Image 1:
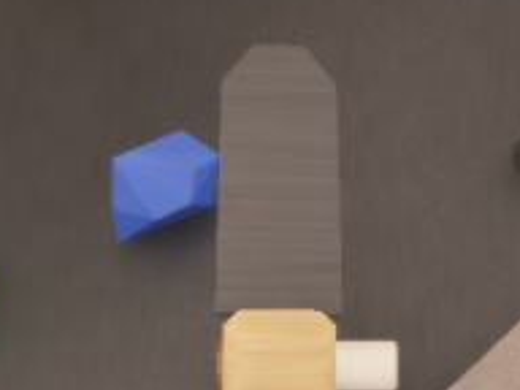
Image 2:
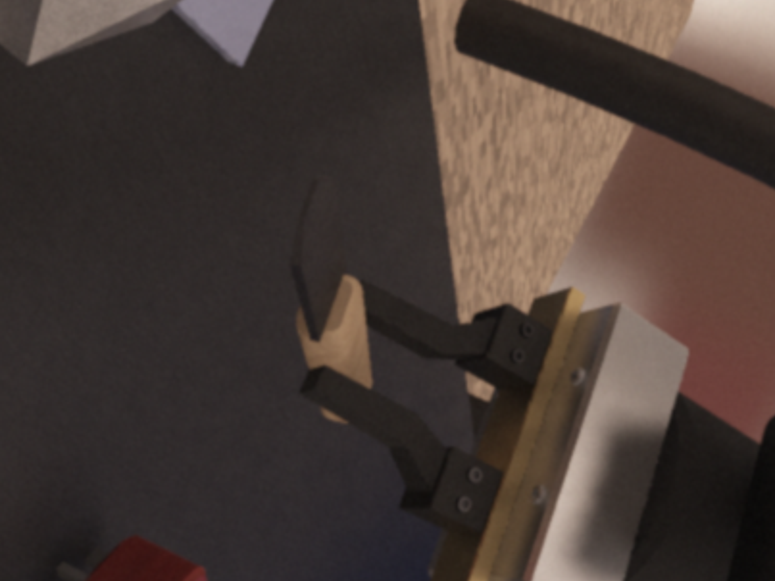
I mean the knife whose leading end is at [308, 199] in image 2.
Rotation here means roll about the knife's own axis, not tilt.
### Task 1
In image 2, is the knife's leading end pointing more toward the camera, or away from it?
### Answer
toward
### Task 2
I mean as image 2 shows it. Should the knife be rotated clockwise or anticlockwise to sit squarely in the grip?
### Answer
clockwise
